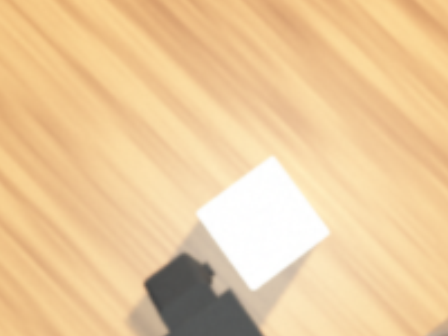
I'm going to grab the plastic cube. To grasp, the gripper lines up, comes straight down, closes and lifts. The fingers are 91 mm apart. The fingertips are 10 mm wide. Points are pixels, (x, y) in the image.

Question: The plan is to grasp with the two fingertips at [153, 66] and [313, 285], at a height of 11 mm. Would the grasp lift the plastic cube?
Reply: Yes.
